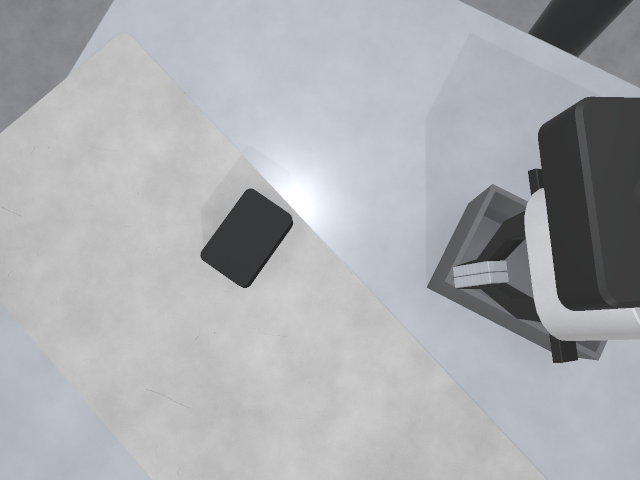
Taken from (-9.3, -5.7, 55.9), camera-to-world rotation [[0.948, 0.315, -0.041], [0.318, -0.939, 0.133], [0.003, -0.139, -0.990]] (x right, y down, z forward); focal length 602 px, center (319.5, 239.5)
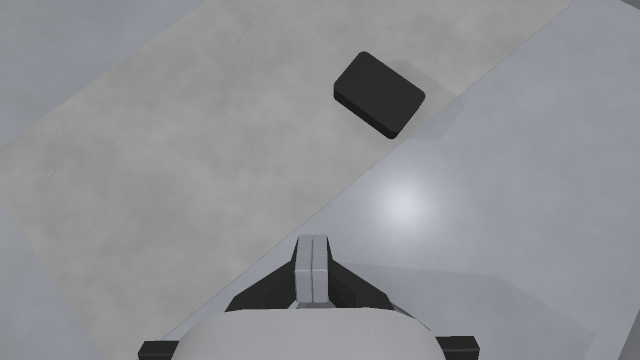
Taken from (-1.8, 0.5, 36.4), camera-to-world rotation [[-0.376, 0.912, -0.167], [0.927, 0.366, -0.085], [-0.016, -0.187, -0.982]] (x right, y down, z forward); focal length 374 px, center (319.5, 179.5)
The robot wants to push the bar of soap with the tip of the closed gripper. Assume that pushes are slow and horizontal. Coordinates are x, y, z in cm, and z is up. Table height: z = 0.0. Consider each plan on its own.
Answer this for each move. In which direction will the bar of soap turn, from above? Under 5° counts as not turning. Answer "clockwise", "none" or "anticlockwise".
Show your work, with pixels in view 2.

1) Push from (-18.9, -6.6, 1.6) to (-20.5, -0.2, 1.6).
Center of mass: (377, 95)
Path: (323, 64) to (389, 71)
Looking along the push, its line passes 2.5 cm left of the center of mass.
Pushing on the left turns it clockwise.
Answer: clockwise

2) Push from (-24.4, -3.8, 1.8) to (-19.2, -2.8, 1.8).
Center of mass: (377, 95)
Path: (369, 25) to (360, 72)
Looking along the push, its line passes 2.1 cm right of the center of mass.
Pushing on the right turns it counterclockwise.
Answer: anticlockwise
